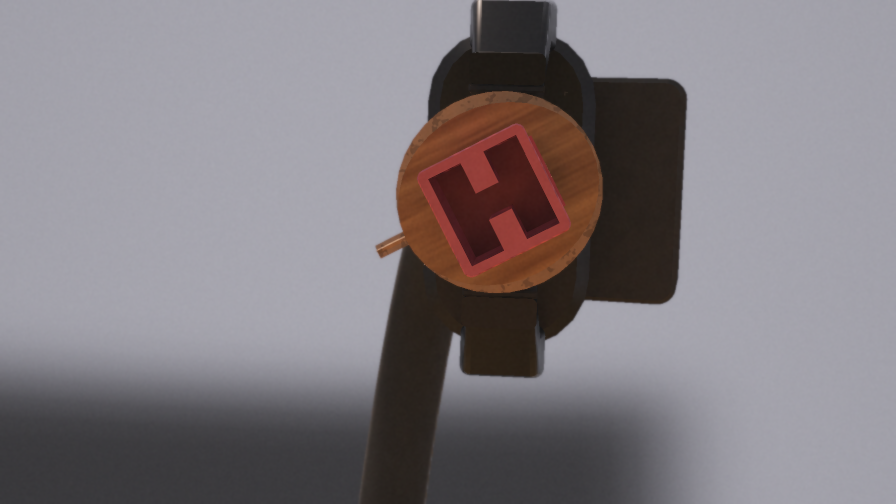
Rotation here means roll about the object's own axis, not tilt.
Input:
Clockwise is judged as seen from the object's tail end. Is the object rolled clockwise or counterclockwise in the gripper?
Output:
clockwise
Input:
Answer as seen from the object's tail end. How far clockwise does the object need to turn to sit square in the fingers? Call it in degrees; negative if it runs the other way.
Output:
-28
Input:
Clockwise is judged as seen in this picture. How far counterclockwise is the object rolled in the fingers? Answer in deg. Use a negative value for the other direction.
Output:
28
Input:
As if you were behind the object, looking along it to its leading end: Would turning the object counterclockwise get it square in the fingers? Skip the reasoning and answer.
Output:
yes
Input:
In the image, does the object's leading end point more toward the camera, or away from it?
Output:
toward
